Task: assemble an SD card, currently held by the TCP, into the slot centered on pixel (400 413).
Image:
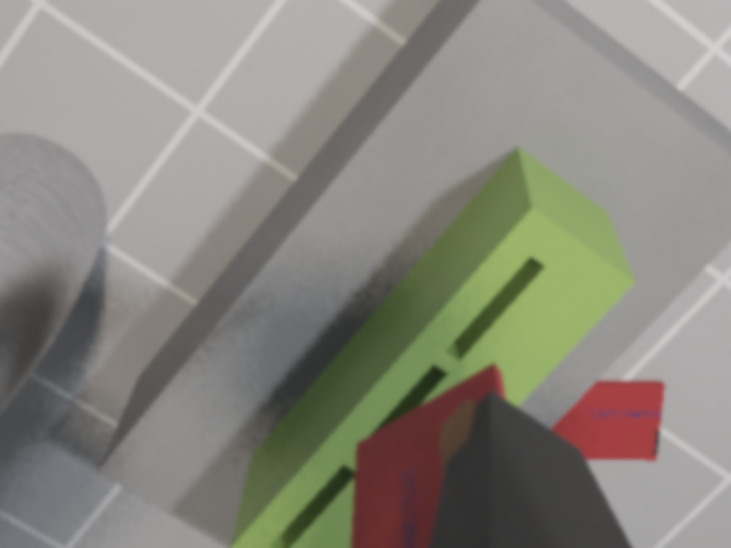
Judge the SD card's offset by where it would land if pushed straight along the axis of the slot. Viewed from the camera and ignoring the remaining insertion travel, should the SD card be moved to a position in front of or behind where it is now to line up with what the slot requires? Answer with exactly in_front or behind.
behind

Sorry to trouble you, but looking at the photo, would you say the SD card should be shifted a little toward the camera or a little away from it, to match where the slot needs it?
away

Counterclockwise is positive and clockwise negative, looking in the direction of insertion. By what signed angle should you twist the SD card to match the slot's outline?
+18°

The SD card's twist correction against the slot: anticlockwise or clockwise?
The twist correction is anticlockwise.

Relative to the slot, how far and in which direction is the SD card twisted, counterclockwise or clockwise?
It's twisted 18° clockwise.

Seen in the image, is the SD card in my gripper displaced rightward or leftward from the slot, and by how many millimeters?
Rightward, 5 mm
